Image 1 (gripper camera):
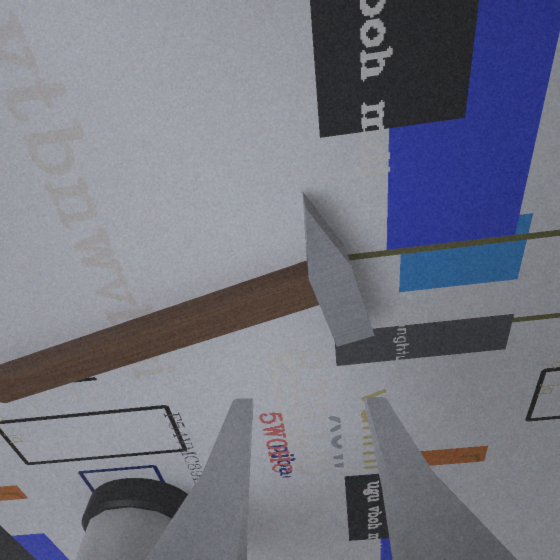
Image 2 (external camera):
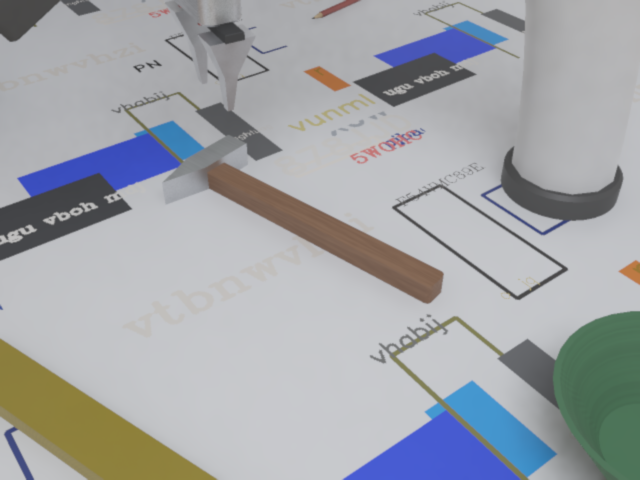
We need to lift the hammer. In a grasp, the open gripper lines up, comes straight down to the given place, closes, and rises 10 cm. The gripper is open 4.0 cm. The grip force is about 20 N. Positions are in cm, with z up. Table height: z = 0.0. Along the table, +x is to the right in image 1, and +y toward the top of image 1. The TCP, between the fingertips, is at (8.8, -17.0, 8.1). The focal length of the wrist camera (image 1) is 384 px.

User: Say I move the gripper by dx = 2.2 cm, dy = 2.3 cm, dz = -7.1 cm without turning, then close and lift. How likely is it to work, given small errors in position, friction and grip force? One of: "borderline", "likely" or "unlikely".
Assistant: borderline
